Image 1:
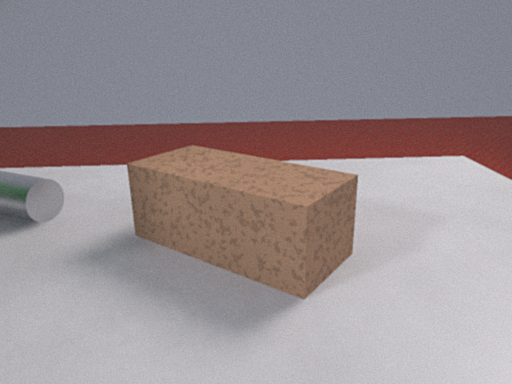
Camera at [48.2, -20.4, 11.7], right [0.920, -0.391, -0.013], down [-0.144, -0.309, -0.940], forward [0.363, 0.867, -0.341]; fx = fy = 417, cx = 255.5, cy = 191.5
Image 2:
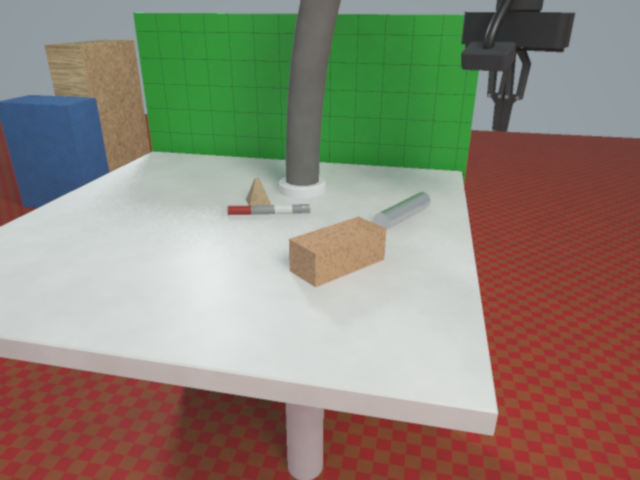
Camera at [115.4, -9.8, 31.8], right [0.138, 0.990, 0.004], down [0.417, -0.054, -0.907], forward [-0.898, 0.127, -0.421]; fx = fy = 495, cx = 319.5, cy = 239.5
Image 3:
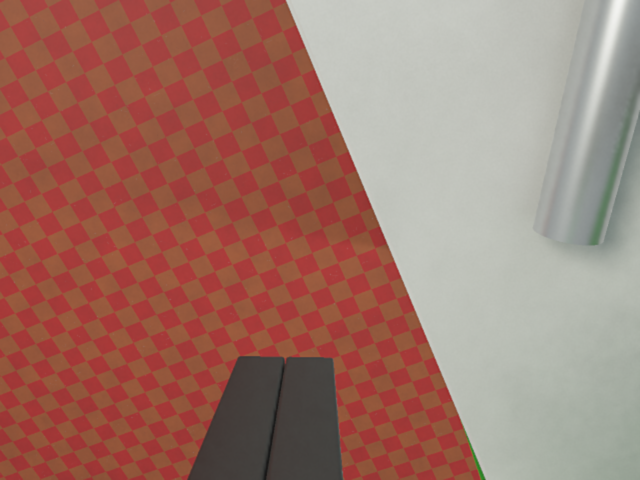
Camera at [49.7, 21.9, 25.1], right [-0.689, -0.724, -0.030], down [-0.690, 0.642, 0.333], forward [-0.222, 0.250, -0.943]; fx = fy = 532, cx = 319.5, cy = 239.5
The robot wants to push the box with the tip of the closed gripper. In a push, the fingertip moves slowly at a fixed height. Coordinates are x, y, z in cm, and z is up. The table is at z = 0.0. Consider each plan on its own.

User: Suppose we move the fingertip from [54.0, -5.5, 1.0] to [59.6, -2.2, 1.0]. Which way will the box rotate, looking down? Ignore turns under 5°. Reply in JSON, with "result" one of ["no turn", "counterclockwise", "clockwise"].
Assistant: {"result": "counterclockwise"}

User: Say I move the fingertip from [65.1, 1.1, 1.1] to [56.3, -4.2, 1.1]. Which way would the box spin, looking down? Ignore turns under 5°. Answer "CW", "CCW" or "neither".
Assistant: CW

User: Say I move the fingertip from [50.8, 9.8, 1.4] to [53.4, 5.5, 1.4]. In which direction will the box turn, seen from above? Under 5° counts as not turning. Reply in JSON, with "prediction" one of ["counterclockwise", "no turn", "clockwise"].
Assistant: {"prediction": "no turn"}

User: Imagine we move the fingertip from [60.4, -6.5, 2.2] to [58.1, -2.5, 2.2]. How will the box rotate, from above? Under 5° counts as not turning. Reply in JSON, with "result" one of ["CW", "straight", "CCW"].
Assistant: {"result": "straight"}

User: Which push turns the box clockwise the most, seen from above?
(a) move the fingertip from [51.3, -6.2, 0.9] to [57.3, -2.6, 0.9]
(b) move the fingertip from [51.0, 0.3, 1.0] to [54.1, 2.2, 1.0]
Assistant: (b)
